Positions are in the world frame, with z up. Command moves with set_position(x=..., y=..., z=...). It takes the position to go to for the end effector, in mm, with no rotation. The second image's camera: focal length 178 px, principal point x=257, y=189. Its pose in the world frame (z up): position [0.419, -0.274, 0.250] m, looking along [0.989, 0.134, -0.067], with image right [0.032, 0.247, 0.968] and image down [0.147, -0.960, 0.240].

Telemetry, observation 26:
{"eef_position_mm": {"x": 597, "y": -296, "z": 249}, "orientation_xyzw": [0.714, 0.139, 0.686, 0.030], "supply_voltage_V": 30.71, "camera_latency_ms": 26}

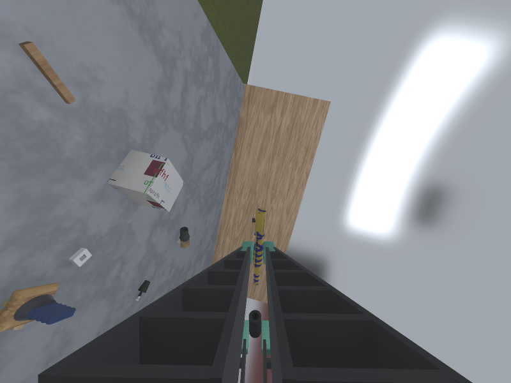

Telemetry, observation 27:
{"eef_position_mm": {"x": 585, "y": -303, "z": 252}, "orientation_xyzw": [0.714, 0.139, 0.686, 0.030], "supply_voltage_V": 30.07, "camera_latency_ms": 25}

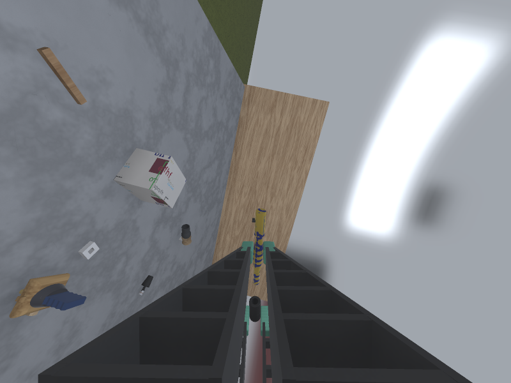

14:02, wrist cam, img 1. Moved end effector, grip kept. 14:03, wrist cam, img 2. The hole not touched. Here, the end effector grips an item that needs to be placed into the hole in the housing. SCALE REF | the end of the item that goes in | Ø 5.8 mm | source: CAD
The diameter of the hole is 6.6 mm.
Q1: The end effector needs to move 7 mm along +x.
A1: set_position(x=592, y=-303, z=252)
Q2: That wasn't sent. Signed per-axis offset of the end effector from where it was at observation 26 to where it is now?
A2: {"x": -12, "y": -7, "z": 3}
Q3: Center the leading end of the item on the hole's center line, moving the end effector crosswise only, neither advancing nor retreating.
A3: set_position(x=585, y=-303, z=251)
